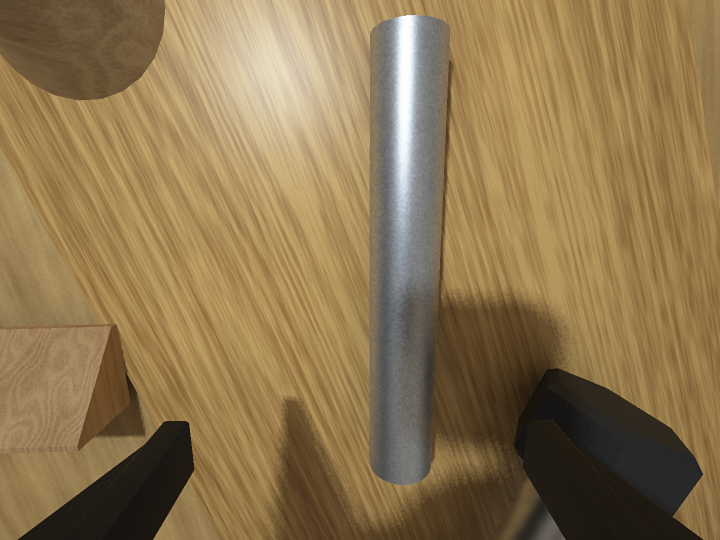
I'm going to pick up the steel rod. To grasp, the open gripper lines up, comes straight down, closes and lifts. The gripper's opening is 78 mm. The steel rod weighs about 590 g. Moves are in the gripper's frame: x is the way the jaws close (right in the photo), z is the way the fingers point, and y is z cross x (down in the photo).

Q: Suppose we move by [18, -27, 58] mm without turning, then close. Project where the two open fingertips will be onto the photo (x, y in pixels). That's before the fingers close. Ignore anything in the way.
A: [302, 275] and [508, 275]

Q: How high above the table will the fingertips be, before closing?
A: 6 mm

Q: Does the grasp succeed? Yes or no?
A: Yes

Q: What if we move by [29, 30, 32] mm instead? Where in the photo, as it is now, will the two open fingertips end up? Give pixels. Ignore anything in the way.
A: [328, 458] and [557, 457]
